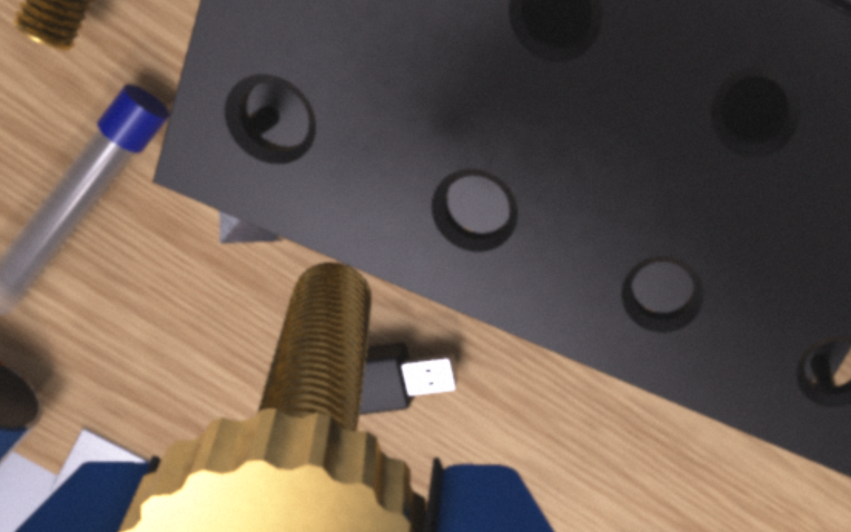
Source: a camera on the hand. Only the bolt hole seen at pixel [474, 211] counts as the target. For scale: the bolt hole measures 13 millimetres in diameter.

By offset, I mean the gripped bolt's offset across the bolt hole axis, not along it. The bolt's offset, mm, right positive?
-14.6 mm
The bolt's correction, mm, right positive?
14.6 mm
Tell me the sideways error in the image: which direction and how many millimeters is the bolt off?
Left, 14.6 mm
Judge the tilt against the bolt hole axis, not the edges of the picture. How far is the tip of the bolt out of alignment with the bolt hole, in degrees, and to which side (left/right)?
12 degrees, left
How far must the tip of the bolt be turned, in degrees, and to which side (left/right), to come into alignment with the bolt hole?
12 degrees, right
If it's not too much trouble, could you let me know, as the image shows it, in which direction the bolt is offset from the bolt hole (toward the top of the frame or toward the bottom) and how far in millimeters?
Toward the top of the frame, 0.7 mm
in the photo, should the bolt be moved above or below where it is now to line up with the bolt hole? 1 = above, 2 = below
2
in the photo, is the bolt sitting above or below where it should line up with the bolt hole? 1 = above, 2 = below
1
